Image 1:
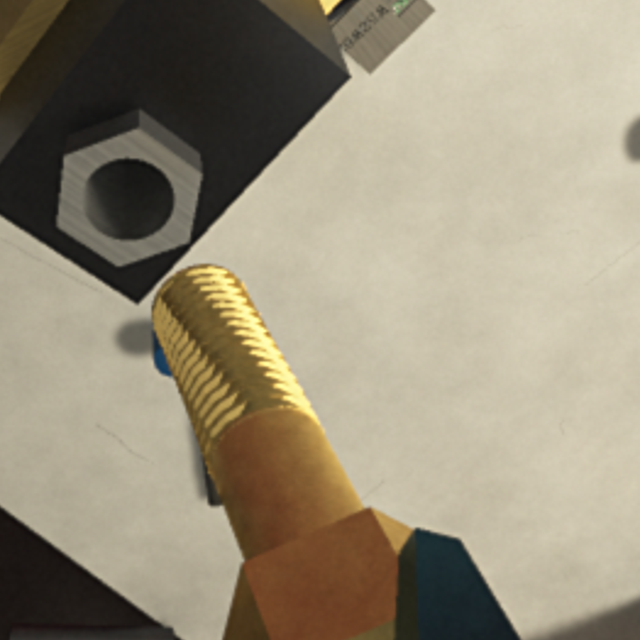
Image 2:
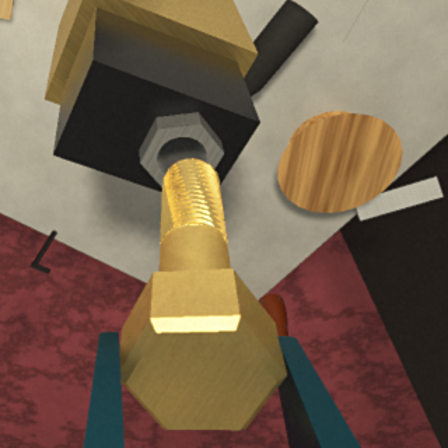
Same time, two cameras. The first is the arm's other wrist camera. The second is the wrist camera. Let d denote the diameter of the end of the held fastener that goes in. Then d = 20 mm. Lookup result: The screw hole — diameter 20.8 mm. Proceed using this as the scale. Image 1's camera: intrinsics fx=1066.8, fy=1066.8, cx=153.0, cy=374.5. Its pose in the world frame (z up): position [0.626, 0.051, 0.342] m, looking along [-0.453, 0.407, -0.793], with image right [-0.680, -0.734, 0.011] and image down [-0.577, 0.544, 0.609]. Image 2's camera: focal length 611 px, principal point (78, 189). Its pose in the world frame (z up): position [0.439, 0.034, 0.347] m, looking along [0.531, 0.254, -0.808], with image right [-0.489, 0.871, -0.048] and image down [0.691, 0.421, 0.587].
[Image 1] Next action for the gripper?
Swing the held fastener's rear end 11° left and 2° away from the camera, pivoting on its tip. Move the held fastener 13.9 mm left and 3.3 mm toward the camera. Then slide it straight in.
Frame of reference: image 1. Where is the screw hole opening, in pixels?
(128, 200)
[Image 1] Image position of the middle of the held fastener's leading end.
(198, 305)
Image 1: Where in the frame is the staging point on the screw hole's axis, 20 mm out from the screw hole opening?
(127, 246)
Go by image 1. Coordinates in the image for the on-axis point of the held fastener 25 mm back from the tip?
(231, 377)
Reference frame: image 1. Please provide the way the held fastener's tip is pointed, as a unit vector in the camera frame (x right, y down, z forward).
[-0.20, -0.56, 0.80]
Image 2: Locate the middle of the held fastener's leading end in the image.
(190, 182)
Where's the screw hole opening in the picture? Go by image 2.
(181, 158)
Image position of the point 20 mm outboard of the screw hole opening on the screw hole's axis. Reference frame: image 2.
(186, 185)
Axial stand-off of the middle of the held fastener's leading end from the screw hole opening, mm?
38.1 mm
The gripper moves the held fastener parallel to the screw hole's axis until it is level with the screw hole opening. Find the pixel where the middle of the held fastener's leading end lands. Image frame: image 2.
(181, 128)
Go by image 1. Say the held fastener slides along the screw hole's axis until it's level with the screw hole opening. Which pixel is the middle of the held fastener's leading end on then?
(190, 211)
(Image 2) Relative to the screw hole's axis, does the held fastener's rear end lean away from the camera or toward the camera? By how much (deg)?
Toward, 11°
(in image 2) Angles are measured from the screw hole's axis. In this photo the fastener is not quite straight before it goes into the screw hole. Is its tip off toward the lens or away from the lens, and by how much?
Away from the lens, 11°
